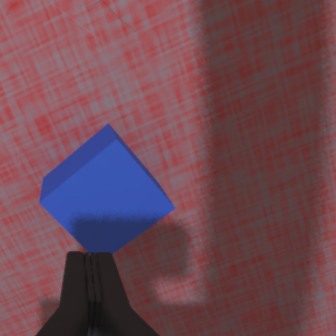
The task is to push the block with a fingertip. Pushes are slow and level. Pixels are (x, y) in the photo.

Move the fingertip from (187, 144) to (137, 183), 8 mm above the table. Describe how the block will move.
It slides, and turns clockwise by about 25° (seen from above).
